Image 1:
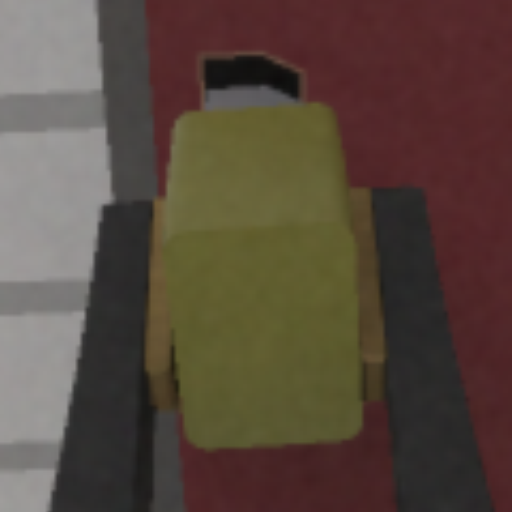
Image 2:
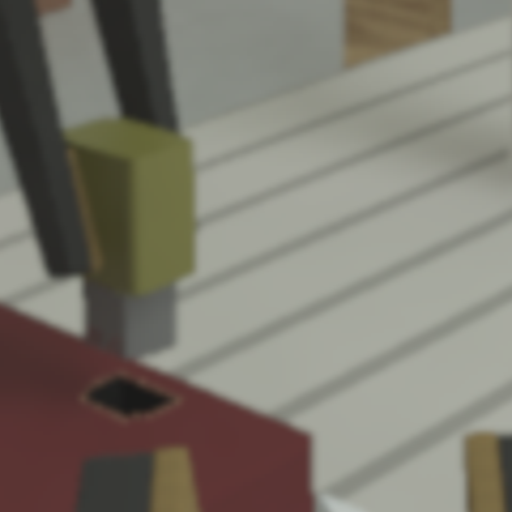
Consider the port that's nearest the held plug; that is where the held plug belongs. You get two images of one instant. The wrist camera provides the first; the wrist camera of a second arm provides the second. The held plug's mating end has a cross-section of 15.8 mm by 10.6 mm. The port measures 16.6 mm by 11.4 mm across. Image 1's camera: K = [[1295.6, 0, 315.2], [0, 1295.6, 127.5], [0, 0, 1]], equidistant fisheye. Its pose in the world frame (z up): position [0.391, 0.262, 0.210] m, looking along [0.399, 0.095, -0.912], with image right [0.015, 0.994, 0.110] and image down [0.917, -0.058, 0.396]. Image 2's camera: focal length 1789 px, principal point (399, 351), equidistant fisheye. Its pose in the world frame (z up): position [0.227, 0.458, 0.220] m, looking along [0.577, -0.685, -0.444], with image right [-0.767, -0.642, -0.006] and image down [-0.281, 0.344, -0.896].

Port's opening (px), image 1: (253, 120)
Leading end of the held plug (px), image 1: (260, 151)
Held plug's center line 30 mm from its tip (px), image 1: (264, 289)
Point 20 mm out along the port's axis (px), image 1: (266, 194)
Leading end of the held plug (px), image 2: (125, 343)
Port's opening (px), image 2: (126, 397)
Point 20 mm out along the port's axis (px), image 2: (118, 298)
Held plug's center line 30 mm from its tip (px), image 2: (121, 185)
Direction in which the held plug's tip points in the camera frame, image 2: [-0.03, 0.91, 0.40]
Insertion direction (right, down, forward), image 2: [0.01, 0.90, 0.44]
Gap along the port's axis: 11.5 mm
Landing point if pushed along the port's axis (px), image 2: (130, 399)
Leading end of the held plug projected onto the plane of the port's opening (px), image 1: (253, 111)
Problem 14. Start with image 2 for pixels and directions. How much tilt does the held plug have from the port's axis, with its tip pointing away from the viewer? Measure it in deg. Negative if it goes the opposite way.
-2
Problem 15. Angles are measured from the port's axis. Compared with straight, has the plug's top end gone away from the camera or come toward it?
Away
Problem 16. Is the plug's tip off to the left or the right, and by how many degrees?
The left, 3°
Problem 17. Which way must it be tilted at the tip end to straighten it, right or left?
right
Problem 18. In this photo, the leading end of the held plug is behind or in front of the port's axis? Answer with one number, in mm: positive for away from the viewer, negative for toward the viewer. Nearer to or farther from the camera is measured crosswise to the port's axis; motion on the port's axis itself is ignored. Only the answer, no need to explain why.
-0.9
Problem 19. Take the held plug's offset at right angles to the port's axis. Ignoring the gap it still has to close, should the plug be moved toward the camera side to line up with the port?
No
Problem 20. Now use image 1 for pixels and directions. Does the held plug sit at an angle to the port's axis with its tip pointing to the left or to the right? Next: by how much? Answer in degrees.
Right, 3°
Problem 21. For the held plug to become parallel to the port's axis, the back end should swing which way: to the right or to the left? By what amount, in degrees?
Right, 3°
